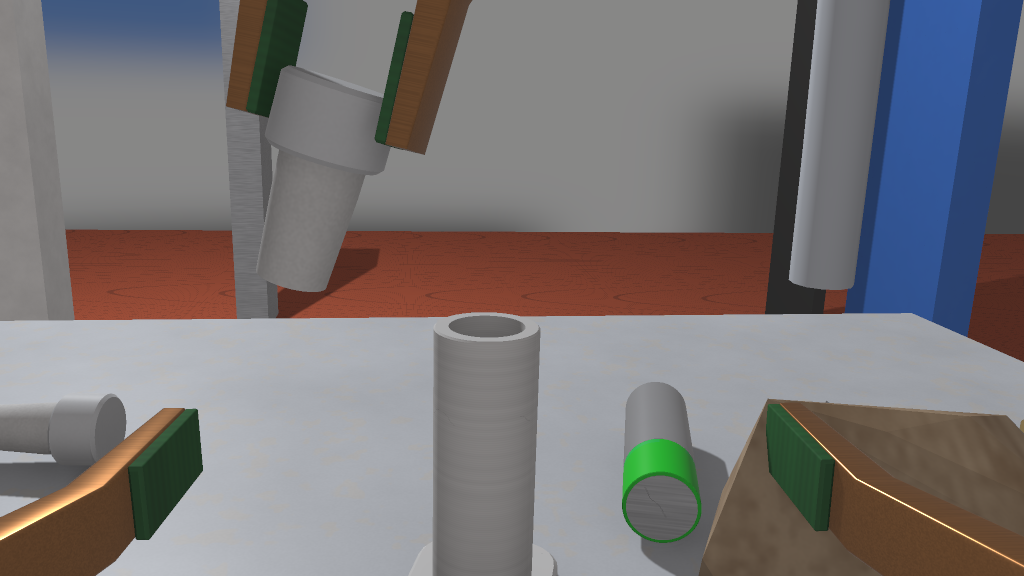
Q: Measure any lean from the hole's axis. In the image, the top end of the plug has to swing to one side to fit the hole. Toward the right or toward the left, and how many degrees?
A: Toward the left, 16°

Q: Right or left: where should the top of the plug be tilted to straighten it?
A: left

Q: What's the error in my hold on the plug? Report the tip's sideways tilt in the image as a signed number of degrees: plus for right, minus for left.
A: -16°

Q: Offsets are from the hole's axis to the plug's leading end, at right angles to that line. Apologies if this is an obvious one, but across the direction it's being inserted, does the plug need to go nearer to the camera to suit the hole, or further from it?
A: further

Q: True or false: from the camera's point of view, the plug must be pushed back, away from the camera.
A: True

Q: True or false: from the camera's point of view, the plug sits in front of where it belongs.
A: True

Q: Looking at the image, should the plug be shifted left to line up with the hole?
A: No

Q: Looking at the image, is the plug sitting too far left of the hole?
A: Yes

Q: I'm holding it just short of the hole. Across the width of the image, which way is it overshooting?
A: To the left.
